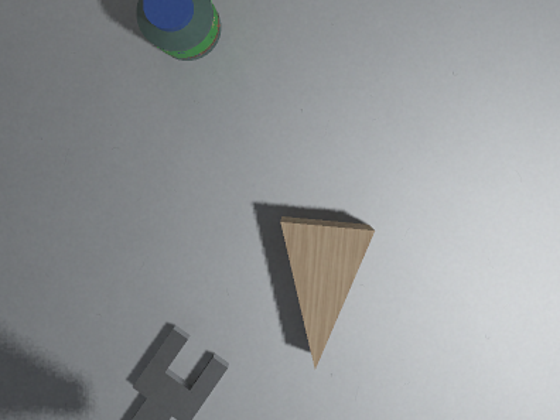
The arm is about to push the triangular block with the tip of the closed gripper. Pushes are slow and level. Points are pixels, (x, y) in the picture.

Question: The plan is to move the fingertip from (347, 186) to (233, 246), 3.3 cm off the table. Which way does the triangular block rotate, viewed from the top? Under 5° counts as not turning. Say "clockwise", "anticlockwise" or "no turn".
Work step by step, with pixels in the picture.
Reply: In the picture, it goes mostly left.
The center of mass is at (322, 269).
The push's line passes above the center of mass.
Pushing left, above the center of mass, turns it counterclockwise.
Answer: anticlockwise
